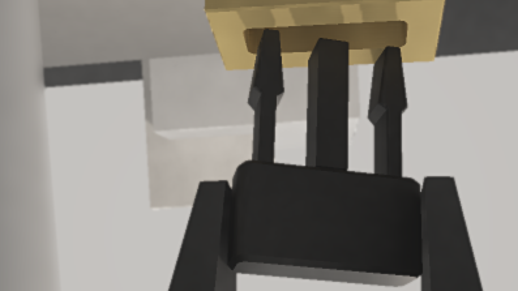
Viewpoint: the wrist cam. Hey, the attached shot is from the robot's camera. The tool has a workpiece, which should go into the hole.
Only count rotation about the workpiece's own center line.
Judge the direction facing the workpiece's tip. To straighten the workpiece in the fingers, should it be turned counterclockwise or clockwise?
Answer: clockwise

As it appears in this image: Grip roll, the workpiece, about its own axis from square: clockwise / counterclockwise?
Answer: clockwise

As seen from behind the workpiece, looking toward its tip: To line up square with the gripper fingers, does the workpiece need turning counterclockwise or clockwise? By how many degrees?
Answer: 19° counterclockwise

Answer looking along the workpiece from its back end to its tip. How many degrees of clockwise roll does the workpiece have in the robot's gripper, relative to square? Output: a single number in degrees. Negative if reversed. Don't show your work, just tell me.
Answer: 19
